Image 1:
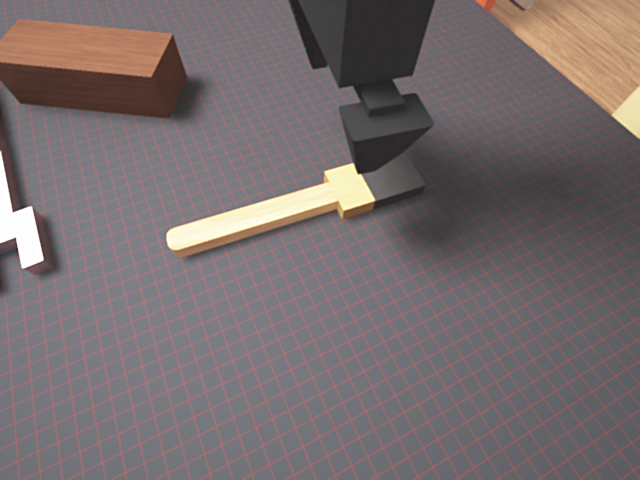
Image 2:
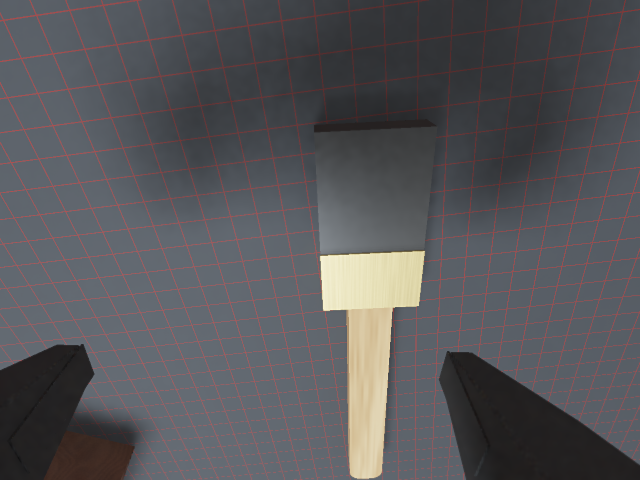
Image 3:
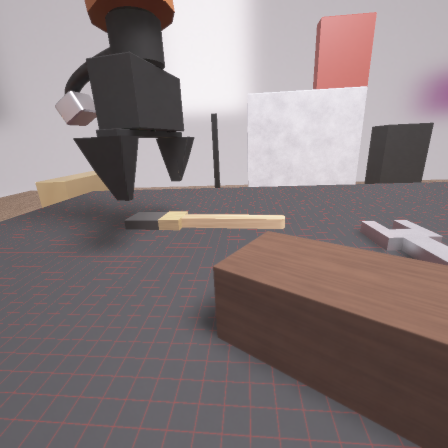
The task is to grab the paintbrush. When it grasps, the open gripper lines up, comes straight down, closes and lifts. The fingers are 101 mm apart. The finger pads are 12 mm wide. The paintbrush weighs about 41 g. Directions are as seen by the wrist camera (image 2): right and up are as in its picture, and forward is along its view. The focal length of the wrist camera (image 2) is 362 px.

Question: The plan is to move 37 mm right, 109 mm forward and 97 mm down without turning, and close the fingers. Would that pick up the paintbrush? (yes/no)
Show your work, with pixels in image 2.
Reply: Open fingertips: [271, 462] and [442, 463]
Their height above the table: 5 mm
Way in: clear.
The fingers overlap it by 7 mm from their tips.
Width at the pads: 17 mm
Once gripped, the pads press on it head-on.
Weight: about 41 g
Center of mass: [368, 315], 112 mm horizontally from the middle of where it's gripped
The pads can hold that.
Answer: yes

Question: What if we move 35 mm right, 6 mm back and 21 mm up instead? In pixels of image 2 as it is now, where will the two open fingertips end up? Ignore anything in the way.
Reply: [206, 286] and [577, 295]

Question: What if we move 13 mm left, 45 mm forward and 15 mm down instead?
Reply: [128, 358] and [374, 362]

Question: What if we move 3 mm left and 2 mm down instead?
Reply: [78, 365] and [432, 371]

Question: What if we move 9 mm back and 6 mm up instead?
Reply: [68, 348] and [453, 355]
